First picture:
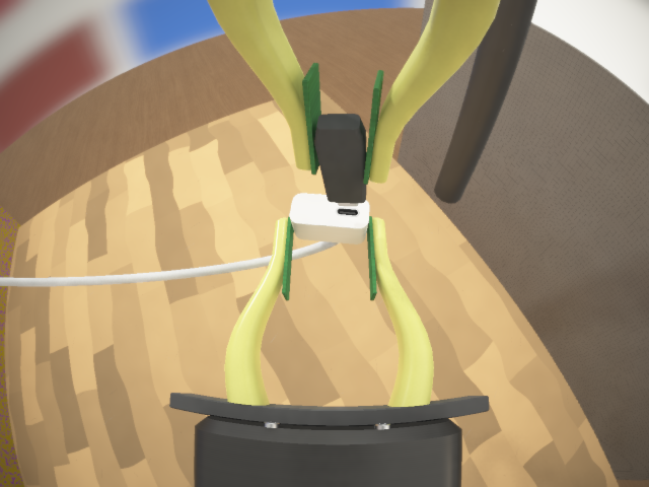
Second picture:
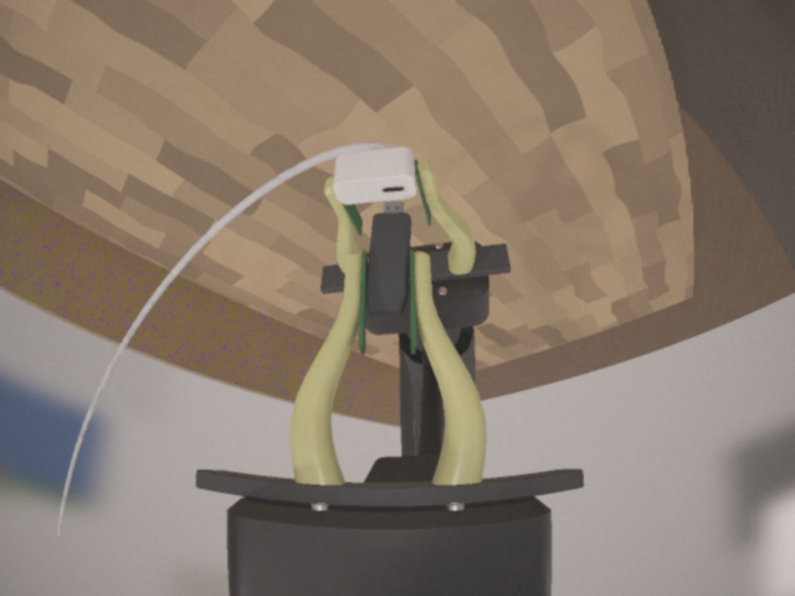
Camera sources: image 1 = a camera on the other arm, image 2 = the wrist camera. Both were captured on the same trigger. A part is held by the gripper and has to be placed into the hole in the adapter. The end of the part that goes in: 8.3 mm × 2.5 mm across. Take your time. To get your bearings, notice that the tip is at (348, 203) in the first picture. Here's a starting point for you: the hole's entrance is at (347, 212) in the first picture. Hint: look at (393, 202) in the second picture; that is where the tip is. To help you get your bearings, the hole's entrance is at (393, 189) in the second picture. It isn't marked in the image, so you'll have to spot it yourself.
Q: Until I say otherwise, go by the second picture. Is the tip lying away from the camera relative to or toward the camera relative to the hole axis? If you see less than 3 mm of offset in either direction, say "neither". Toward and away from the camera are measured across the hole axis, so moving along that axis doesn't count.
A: neither

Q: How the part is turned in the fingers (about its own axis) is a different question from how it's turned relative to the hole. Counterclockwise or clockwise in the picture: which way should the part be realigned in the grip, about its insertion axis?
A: clockwise

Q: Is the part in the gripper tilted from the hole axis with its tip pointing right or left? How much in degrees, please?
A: 4° right

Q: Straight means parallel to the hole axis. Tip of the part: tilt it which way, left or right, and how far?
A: 4° to the left

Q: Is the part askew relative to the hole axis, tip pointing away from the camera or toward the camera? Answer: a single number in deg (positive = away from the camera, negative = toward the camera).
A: -3

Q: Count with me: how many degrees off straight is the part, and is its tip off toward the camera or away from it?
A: 3 degrees, toward the camera.
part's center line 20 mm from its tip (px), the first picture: (344, 174)
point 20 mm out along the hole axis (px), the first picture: (349, 184)
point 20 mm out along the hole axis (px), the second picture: (393, 231)
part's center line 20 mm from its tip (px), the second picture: (390, 248)
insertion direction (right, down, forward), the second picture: [-0.02, -0.92, 0.38]
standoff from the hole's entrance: 7 mm
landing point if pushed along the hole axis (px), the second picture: (393, 189)
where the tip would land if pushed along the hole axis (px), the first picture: (347, 212)
